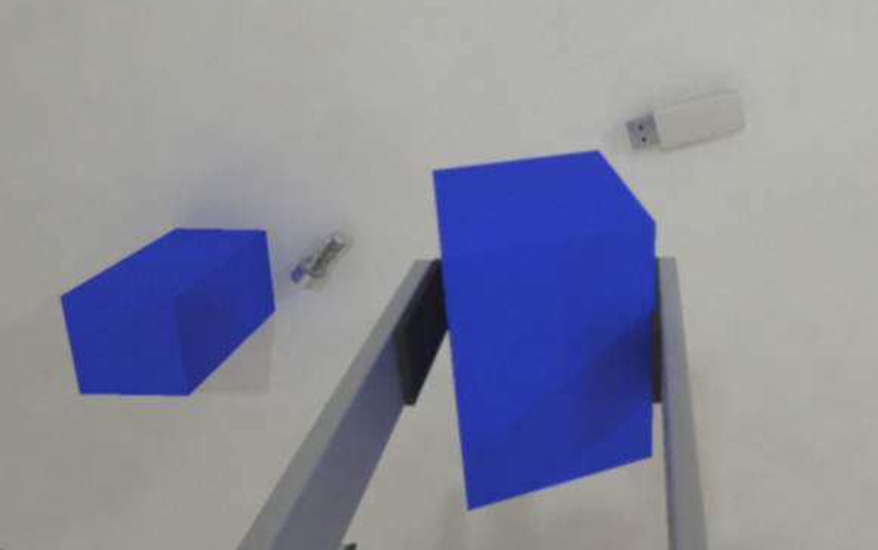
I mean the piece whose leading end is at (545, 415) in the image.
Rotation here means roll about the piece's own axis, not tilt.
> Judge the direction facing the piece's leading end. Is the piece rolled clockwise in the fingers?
yes
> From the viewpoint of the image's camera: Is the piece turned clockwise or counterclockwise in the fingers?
counterclockwise
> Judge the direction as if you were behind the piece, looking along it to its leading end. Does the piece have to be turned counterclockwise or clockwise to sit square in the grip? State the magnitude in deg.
19 degrees clockwise
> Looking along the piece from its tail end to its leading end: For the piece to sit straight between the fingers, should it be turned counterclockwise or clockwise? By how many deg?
19 degrees clockwise
